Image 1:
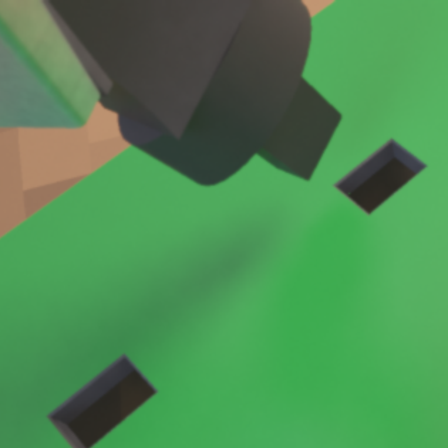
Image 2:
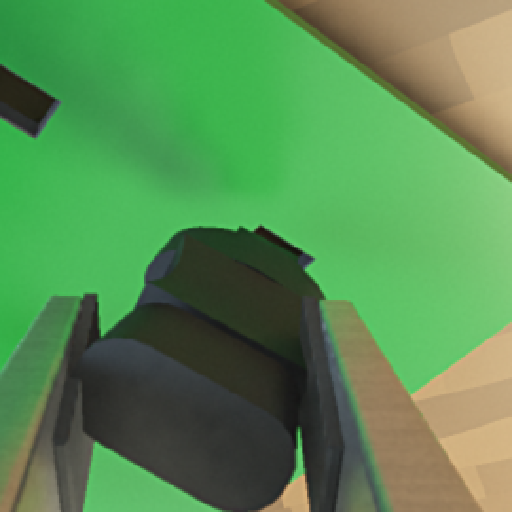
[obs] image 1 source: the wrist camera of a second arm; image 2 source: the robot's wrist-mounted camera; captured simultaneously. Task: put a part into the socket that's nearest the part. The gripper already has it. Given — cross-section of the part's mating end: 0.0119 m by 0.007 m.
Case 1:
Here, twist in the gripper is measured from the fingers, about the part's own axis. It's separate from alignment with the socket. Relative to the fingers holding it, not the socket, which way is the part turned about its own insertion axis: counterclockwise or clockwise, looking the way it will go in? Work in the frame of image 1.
Clockwise
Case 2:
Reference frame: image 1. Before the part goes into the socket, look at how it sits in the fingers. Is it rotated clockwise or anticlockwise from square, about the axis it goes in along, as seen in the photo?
It's rotated clockwise from square.
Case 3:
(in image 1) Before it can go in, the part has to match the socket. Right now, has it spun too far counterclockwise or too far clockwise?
counterclockwise
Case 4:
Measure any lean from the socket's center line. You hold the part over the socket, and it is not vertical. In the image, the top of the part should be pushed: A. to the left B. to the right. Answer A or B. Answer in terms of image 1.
B
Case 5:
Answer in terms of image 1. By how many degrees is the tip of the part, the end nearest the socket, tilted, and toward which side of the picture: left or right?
22° to the right
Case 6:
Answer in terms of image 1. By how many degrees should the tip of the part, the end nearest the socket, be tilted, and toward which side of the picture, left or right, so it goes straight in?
22° to the left
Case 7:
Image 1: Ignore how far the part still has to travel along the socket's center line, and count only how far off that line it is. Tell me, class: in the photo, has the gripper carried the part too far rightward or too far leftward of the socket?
It has carried it too far leftward.
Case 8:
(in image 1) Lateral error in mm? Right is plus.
-9.6 mm
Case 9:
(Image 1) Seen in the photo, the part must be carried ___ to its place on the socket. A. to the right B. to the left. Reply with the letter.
A
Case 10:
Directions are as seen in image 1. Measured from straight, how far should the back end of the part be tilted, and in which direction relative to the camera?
3°, away from the camera
